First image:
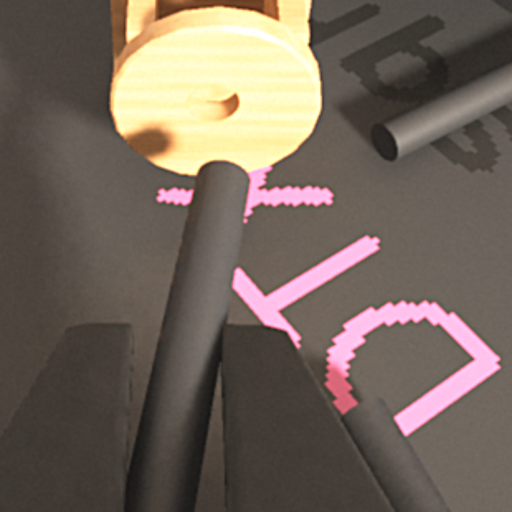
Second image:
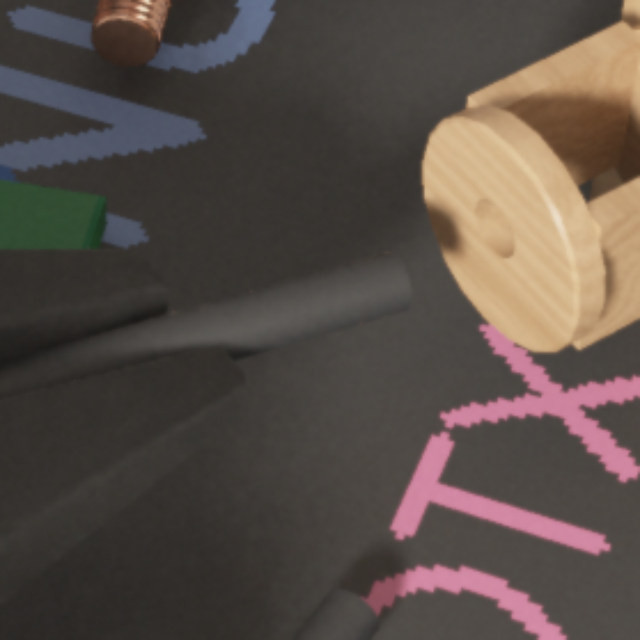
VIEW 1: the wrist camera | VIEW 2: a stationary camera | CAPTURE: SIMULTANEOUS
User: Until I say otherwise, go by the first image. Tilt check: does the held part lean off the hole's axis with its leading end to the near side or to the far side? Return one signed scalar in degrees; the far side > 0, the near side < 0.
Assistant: +4
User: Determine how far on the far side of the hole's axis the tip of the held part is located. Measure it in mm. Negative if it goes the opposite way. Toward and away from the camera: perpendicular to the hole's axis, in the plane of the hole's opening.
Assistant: -1
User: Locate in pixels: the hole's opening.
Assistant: (212, 102)
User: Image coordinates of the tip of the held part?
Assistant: (223, 179)
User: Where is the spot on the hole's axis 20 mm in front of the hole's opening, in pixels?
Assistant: (216, 248)
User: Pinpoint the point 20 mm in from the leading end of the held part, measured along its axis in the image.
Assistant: (191, 339)
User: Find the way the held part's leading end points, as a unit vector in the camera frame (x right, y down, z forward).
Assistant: [0.18, -0.70, 0.69]
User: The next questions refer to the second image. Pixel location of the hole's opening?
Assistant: (495, 228)
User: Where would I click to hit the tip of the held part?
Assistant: (397, 281)
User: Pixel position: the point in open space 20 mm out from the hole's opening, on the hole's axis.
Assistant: (317, 318)
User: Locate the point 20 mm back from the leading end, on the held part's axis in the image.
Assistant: (196, 338)
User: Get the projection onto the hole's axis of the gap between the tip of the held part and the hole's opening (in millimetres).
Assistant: 12
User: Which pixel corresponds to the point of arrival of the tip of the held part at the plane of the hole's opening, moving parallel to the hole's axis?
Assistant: (501, 228)
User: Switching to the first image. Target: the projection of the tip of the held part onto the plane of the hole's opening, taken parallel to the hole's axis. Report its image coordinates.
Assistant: (220, 98)
